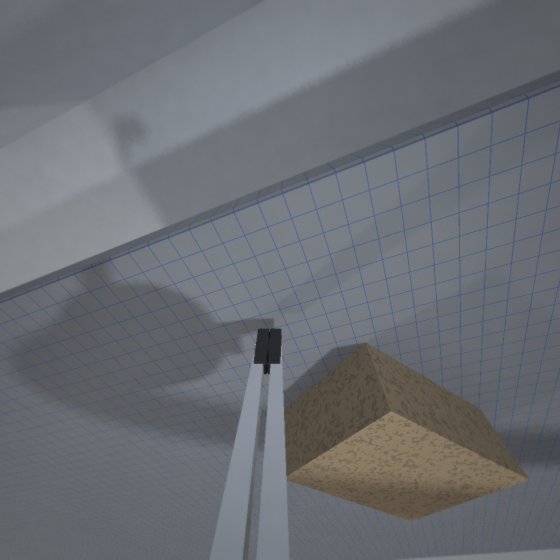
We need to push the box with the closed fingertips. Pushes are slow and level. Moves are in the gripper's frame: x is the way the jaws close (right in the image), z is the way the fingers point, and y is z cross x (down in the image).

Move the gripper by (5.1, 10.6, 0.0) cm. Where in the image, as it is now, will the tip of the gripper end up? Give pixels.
(336, 428)

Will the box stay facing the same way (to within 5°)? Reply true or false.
false

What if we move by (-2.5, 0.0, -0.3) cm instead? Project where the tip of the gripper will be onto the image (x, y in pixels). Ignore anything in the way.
(228, 336)

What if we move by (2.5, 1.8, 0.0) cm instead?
(309, 354)

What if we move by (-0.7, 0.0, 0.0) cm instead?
(259, 333)

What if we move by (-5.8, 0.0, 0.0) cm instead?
(177, 332)
